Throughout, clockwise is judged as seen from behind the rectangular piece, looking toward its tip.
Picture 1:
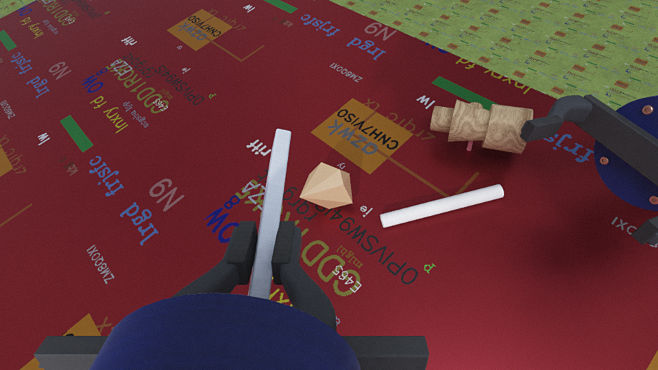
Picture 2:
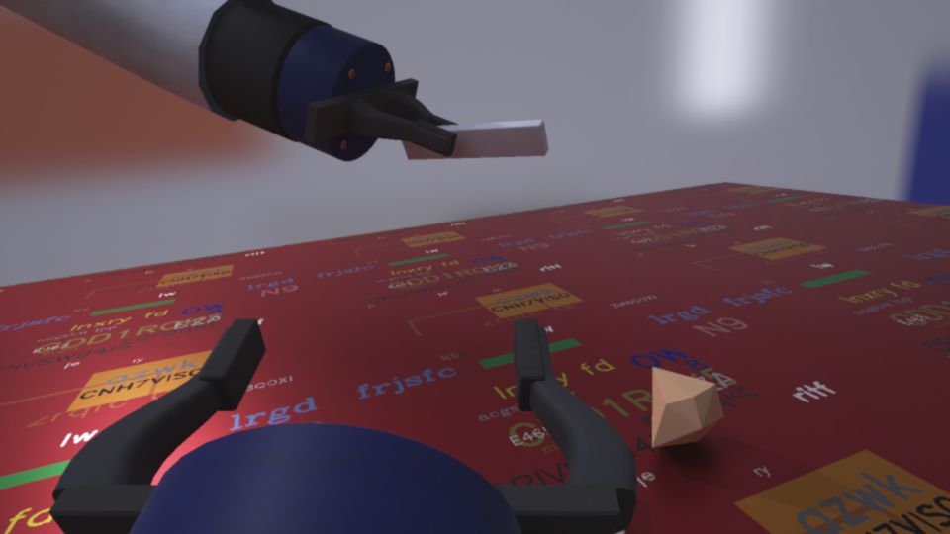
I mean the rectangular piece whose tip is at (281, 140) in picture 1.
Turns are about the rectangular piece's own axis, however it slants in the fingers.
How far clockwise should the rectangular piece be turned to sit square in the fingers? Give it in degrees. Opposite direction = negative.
-16
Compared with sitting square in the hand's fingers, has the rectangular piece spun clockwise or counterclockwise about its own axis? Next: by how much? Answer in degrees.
16° clockwise
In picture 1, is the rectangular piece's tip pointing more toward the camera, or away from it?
away
